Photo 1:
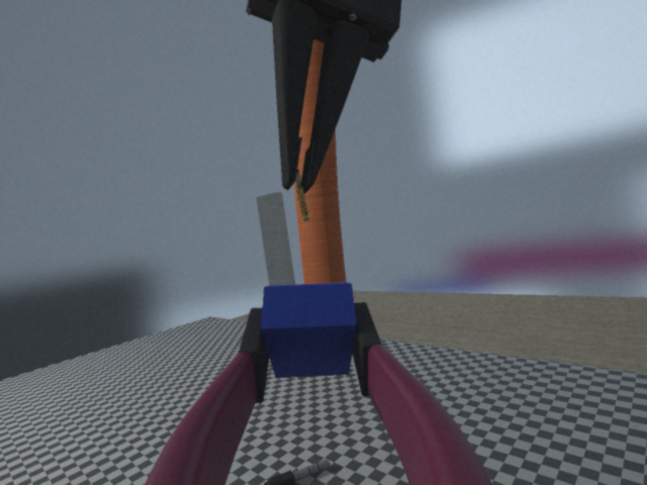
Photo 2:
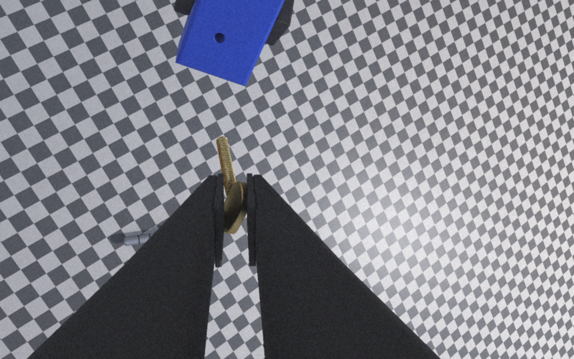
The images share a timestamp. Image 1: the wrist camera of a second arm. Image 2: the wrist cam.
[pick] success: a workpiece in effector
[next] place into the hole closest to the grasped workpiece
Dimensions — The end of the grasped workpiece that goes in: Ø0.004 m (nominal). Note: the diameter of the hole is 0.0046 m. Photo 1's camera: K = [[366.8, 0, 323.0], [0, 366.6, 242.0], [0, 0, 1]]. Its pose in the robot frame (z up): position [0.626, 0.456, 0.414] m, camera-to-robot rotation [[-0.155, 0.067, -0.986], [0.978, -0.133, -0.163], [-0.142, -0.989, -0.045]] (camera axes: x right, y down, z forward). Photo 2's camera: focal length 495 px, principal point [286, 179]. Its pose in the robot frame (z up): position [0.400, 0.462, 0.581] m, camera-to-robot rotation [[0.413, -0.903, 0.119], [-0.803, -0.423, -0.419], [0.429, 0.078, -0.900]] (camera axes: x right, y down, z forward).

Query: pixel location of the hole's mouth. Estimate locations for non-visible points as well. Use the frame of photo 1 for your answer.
[316, 318]

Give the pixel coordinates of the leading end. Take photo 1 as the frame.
[306, 219]

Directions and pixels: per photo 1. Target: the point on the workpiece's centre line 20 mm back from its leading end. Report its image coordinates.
[300, 194]

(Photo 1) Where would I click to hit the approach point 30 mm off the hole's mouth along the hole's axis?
[314, 263]

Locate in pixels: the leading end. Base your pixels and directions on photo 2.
[221, 140]

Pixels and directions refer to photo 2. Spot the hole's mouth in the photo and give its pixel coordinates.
[219, 38]

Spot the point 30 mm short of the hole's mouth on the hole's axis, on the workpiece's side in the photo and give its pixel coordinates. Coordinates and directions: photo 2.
[217, 75]

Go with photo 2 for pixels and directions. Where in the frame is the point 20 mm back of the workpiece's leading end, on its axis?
[229, 181]

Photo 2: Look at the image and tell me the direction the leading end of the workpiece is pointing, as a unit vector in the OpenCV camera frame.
[-0.22, -0.70, 0.68]

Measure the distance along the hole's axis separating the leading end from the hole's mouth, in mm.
63.8 mm

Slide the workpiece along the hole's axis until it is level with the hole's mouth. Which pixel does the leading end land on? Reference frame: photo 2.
[224, 48]

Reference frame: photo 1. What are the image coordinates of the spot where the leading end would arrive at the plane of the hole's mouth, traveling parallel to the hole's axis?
[308, 322]

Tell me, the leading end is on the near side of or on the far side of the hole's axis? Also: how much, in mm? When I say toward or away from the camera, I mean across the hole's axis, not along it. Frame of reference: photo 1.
far side, 3.9 mm

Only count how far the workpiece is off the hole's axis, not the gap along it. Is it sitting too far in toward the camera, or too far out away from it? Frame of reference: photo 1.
Too far out away from it

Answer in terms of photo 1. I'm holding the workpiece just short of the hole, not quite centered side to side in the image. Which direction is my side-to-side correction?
Rightward.

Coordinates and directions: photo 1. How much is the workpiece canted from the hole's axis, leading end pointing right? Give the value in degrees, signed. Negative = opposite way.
8

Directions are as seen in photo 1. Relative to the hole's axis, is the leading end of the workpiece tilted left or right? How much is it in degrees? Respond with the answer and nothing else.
right, 8 degrees

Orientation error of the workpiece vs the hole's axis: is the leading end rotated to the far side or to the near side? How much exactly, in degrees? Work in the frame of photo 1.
far side, 1 degree

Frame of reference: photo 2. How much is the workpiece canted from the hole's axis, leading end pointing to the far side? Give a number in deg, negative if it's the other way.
-1
